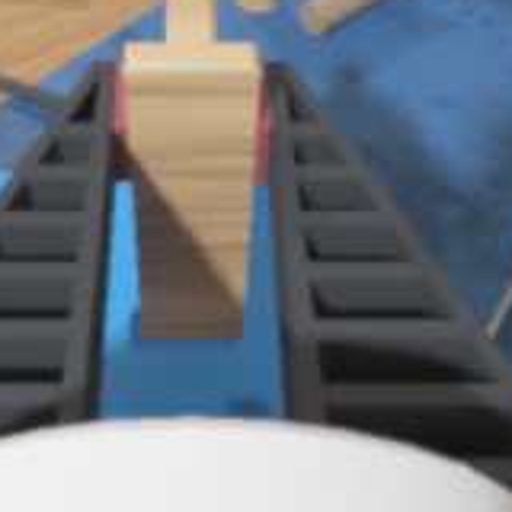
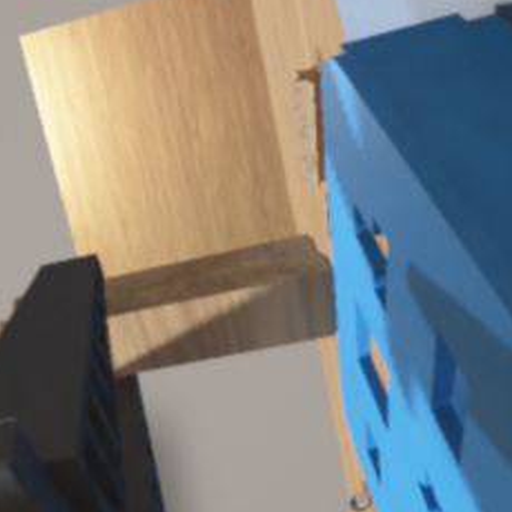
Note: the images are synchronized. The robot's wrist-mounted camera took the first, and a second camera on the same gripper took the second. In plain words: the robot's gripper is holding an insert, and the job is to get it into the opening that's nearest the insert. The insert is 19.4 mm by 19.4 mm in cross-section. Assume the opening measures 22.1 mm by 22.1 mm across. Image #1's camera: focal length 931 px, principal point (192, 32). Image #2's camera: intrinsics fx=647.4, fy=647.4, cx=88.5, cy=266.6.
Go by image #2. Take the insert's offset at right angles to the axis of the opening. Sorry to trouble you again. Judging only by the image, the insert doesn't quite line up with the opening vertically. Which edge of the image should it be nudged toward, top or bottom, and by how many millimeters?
Top, 3.5 mm
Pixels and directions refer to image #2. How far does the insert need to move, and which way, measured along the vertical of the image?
3.5 mm toward the top
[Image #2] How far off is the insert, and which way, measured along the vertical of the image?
3.5 mm toward the bottom
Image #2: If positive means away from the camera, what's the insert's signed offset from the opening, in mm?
-6.4 mm
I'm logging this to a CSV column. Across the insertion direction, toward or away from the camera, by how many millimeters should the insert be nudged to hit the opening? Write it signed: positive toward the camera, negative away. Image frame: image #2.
-6.4
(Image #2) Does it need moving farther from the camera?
Yes.
